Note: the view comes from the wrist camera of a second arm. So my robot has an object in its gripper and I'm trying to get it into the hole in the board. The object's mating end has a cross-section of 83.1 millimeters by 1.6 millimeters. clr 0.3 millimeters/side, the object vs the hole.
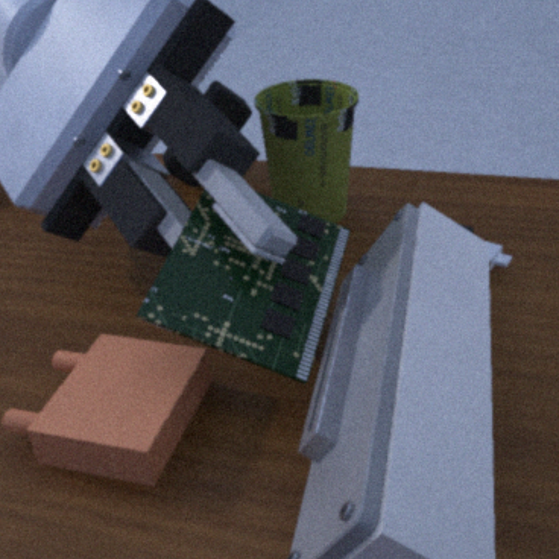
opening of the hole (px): (330, 345)
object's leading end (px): (330, 299)
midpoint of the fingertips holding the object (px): (257, 272)
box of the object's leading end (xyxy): [307, 232, 349, 380]
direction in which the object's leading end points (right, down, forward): [0.93, 0.37, 0.04]
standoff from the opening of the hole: 4.2 mm
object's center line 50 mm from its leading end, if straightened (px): (212, 228)
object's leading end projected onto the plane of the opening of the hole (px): (340, 305)

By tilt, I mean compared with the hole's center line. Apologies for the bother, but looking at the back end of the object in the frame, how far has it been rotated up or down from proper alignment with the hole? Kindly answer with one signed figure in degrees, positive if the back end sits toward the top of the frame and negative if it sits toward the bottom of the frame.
-9°

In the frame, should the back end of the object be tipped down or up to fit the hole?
up

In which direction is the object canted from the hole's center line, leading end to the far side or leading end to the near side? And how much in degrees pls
near side, 6°

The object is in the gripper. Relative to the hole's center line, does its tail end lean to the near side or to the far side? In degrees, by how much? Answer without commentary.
far side, 6°

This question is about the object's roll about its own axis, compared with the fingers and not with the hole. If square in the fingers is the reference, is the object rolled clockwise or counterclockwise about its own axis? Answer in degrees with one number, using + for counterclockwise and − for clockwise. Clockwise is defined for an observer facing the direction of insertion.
-27

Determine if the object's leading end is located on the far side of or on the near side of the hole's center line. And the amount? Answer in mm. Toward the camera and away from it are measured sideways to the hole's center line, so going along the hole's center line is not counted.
Unclear from this view: probably between 13.0 mm to the far side and 23.0 mm to the far side. A closer look or another angle would help.

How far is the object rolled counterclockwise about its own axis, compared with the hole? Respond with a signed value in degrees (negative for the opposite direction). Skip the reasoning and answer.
-7

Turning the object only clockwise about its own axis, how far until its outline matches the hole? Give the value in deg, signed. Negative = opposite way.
-7
